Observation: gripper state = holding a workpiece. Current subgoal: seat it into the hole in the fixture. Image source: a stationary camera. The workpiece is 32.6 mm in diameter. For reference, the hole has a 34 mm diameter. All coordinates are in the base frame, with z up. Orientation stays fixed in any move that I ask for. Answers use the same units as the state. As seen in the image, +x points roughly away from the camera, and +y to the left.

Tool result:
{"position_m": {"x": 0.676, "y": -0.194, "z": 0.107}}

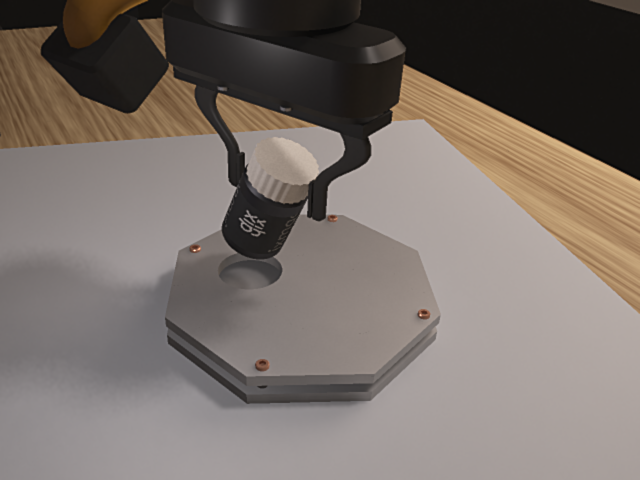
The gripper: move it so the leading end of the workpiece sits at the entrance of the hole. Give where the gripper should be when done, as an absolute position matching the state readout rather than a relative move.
{"x": 0.676, "y": -0.193, "z": 0.086}
